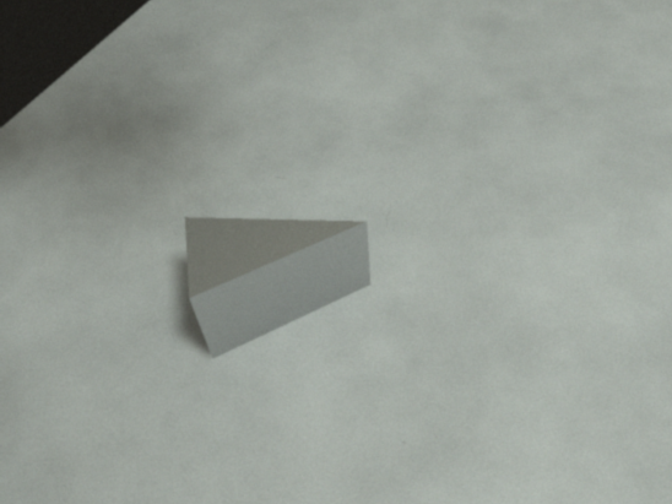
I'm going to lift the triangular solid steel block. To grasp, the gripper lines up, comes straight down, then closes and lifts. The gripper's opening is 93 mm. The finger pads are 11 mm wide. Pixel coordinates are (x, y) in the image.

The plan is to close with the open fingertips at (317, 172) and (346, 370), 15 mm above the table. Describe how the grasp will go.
It's held firmly, and lifts cleanly.
